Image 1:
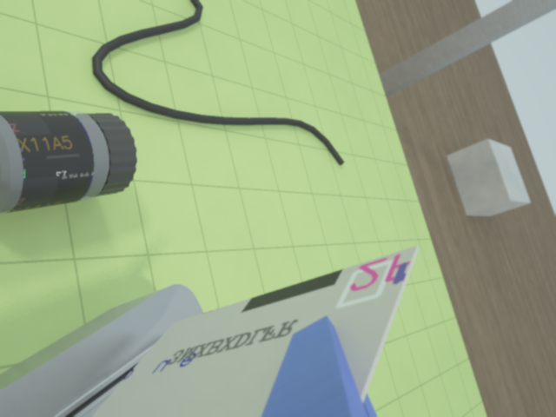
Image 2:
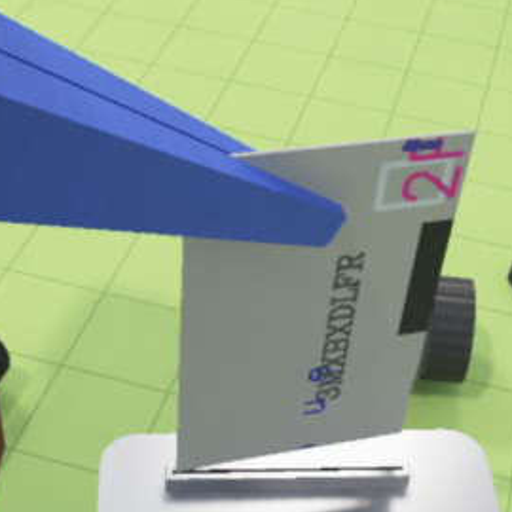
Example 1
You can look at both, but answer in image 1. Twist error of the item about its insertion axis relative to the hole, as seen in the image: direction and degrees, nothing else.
counterclockwise 12°
